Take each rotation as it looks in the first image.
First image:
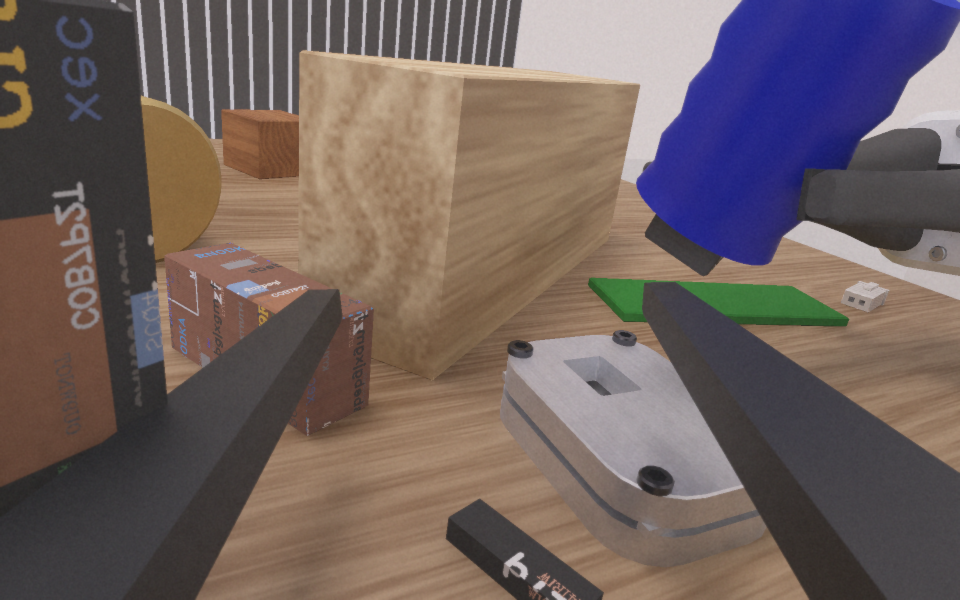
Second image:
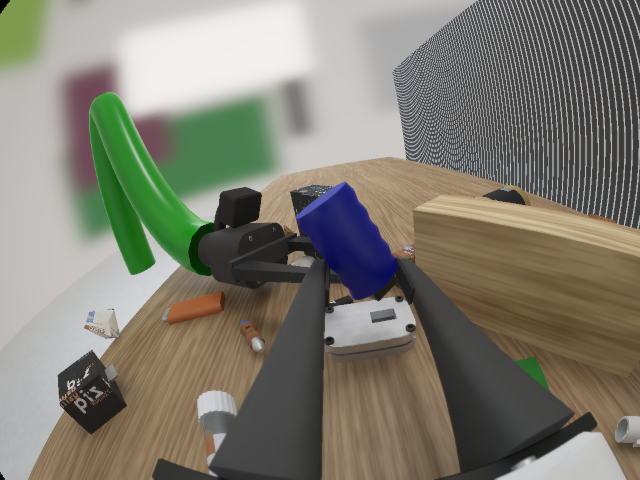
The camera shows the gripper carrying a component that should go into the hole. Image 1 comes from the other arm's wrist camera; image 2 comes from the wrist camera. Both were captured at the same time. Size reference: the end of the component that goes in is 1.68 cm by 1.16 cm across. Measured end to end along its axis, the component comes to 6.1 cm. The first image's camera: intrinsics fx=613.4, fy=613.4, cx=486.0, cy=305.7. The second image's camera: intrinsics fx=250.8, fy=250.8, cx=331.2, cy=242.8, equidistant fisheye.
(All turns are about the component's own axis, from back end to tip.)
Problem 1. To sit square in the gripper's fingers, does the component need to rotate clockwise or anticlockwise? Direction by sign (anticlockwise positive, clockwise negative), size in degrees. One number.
-30
